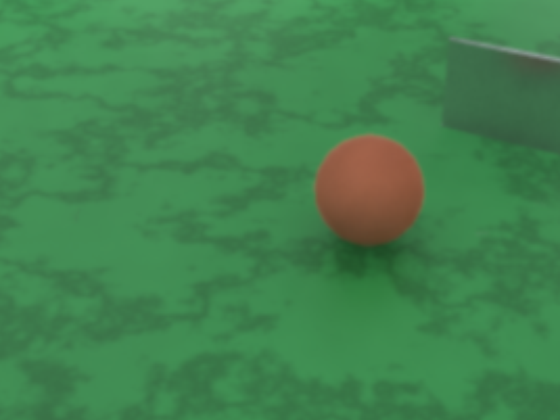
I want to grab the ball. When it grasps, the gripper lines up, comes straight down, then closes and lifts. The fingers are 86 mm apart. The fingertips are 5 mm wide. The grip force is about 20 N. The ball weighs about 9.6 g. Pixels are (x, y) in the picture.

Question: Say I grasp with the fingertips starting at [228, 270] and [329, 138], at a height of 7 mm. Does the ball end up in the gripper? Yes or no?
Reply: No
